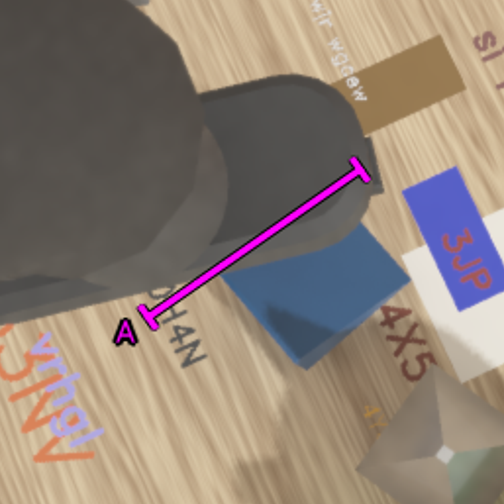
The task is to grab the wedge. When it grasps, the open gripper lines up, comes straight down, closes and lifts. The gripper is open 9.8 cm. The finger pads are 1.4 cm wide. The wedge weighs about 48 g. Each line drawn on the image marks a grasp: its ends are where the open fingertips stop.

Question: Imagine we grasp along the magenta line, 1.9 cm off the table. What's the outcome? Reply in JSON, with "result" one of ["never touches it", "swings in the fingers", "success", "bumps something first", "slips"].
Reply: {"result": "slips"}
